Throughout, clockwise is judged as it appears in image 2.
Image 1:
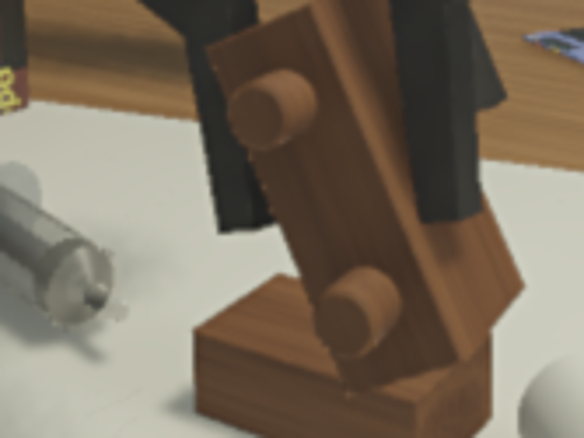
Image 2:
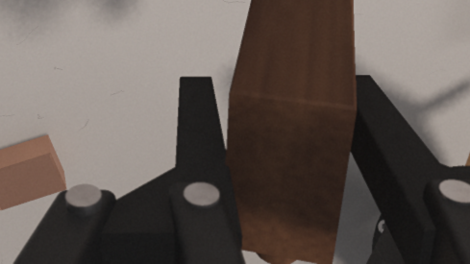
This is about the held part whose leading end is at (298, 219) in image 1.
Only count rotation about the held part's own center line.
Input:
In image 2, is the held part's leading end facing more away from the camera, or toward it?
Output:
away
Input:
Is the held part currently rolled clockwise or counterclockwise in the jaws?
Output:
clockwise
